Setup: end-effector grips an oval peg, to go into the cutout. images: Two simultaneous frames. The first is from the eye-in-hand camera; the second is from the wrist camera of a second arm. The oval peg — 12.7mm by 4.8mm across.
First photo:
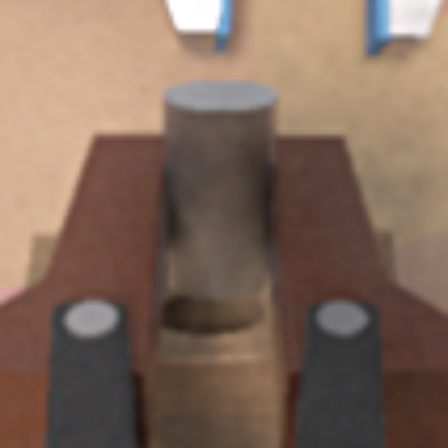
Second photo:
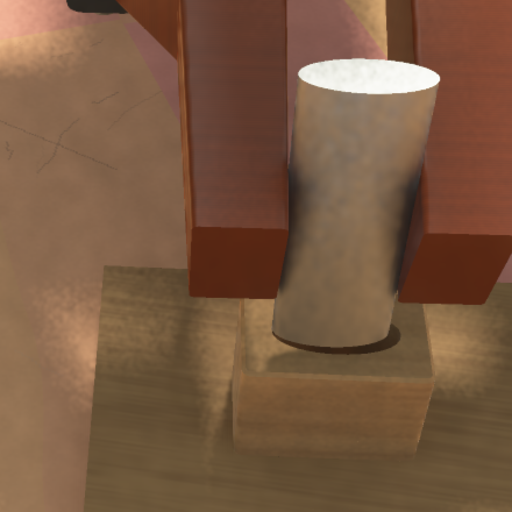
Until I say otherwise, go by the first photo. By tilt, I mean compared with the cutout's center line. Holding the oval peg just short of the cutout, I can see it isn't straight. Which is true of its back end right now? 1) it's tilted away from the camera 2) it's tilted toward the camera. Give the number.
1
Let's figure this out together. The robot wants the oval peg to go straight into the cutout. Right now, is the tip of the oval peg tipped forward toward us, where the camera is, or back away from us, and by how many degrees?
Forward toward us, 2 degrees.
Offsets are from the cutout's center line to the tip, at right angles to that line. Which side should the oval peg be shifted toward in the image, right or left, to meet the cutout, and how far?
Left, 1.3 mm
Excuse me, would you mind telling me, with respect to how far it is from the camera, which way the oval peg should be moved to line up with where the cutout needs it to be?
Nearer the camera
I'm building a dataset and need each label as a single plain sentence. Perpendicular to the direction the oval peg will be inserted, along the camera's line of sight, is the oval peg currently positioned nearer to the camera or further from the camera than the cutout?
It is positioned further from the camera.
